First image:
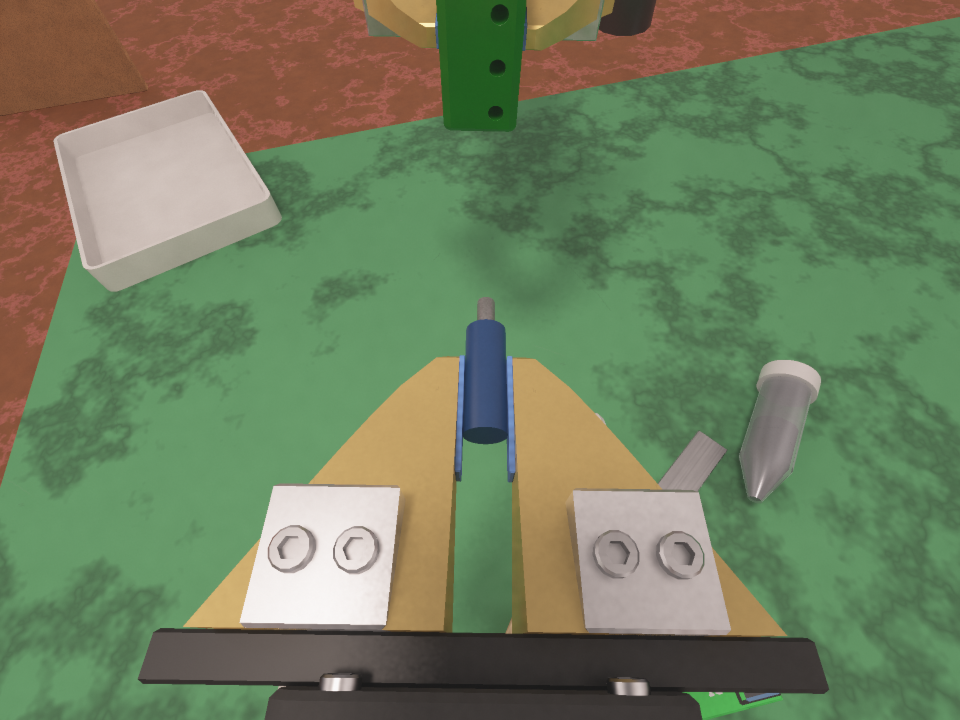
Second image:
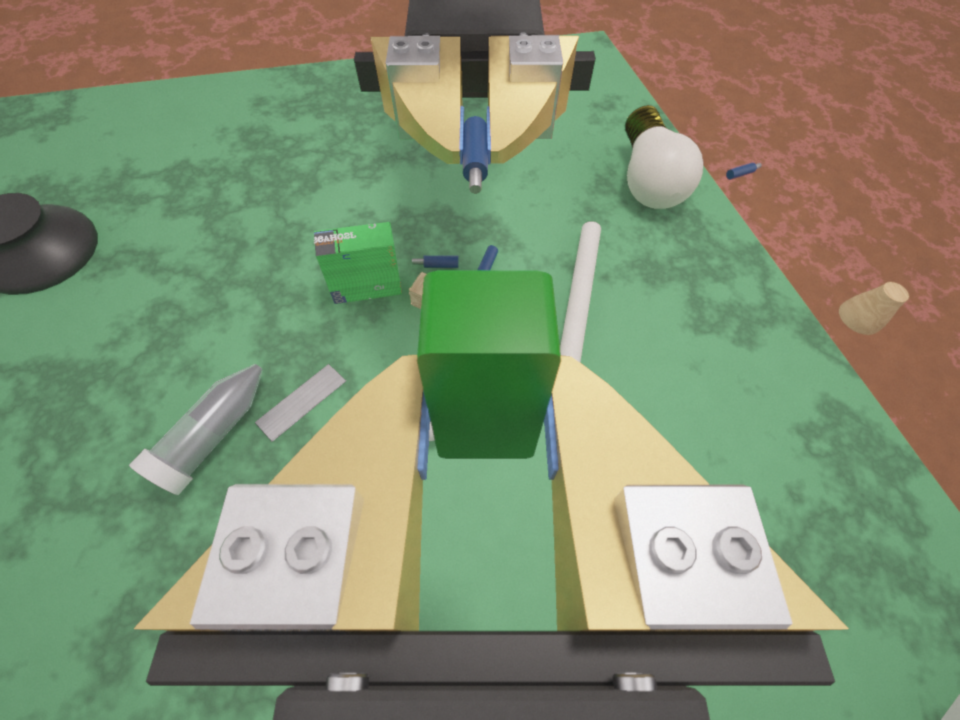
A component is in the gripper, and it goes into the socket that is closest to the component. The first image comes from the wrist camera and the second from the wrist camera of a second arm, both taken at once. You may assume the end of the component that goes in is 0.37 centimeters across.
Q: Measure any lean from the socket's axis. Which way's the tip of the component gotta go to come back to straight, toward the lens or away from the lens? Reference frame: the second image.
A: Toward

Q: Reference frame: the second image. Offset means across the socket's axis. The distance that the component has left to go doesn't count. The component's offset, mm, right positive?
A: 1.7 mm

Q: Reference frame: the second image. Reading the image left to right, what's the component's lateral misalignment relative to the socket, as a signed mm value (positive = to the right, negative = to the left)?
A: +1.7 mm
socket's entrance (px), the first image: (495, 113)
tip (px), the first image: (486, 302)
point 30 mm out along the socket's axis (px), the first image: (495, 187)
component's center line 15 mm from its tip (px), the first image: (485, 363)
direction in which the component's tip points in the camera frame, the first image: [0.01, -0.85, 0.53]
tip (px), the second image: (475, 189)
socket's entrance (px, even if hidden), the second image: (466, 374)
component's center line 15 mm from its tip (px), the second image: (475, 156)
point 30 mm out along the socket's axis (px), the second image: (468, 275)
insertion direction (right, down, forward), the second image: [0.00, 0.85, -0.52]
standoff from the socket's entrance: 64.5 mm
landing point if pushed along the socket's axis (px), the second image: (474, 375)
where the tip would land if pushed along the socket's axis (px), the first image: (489, 114)
